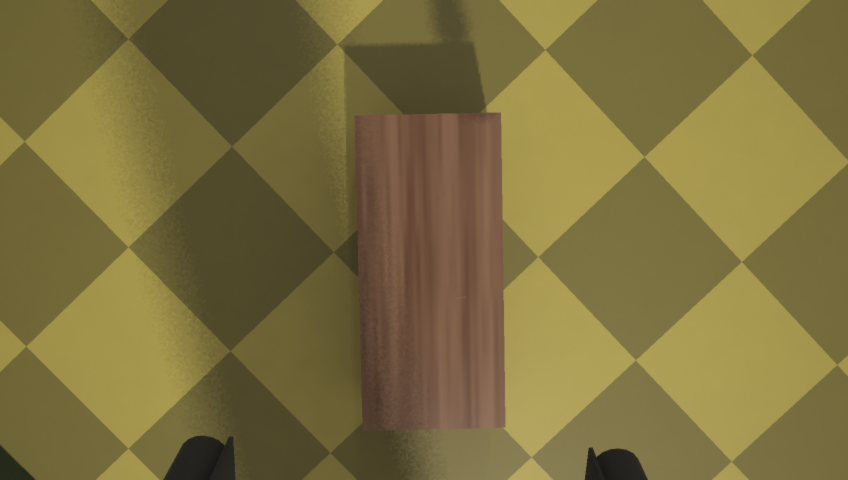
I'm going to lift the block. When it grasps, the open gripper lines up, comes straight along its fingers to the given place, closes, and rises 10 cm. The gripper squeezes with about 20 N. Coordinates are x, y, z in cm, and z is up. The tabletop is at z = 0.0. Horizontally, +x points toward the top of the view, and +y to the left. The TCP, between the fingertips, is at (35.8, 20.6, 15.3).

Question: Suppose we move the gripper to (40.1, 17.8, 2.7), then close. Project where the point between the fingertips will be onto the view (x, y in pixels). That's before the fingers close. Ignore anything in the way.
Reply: (490, 222)

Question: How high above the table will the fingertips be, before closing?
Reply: 2.7 cm

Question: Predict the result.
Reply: A finger hits the block on the way in.

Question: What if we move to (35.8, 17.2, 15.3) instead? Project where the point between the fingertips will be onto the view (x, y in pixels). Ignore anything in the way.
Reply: (577, 462)

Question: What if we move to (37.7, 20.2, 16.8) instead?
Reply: (430, 391)

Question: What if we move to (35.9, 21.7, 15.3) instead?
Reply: (352, 457)

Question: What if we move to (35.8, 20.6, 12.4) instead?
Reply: (412, 418)
